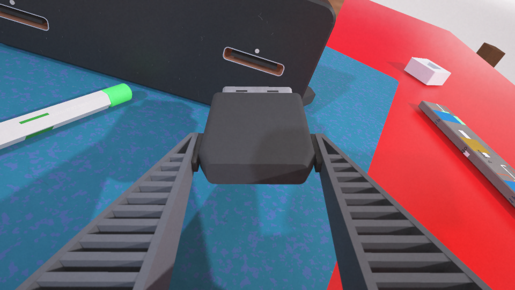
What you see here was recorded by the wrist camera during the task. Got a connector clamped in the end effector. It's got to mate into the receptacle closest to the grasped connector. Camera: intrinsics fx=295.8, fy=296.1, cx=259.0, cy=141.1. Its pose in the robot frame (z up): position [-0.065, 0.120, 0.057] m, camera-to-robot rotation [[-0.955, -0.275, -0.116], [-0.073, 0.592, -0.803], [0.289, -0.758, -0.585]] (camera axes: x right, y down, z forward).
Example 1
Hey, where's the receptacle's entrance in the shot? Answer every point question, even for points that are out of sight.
(253, 61)
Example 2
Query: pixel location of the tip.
(257, 92)
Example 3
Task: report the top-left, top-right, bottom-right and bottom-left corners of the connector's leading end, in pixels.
(222, 86), (291, 86), (290, 97), (223, 97)
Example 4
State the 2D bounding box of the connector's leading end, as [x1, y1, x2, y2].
[222, 86, 291, 97]
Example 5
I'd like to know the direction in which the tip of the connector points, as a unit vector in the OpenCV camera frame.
[0.00, -0.59, 0.80]
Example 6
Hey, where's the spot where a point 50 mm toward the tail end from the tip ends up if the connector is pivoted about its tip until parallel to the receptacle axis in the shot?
(243, 171)
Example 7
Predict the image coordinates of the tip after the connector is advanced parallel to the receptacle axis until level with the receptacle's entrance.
(261, 69)
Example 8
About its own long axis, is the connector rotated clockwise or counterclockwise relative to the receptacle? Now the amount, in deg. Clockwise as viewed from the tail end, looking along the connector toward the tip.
Counterclockwise, 16.3 deg
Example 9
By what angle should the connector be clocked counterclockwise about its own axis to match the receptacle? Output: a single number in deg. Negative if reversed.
-16.3
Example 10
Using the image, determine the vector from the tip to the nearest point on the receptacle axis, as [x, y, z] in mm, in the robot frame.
[4.5, 0.0, 2.8]
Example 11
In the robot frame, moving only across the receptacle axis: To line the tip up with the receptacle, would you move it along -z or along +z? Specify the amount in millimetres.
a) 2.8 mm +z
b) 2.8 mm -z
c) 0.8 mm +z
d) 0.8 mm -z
a
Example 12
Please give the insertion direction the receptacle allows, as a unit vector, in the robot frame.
[0.00, -1.00, 0.00]
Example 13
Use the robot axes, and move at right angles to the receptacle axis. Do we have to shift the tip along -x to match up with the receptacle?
No
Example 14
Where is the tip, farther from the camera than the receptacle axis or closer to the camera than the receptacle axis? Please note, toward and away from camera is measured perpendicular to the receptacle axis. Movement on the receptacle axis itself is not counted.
Farther
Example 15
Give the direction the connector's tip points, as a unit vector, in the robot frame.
[0.07, -1.00, -0.02]
